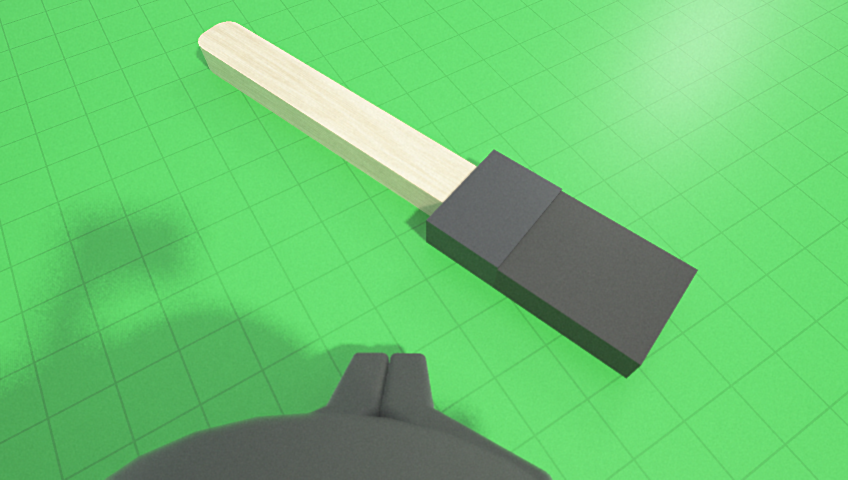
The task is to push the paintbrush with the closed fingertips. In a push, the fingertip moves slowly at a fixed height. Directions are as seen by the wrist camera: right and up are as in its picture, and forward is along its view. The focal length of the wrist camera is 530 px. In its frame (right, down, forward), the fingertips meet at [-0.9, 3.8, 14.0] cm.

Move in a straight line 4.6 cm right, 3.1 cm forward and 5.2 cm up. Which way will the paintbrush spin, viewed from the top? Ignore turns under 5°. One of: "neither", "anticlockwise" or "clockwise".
anticlockwise

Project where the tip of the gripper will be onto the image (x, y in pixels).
[538, 197]

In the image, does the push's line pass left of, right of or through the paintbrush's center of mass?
Right of it
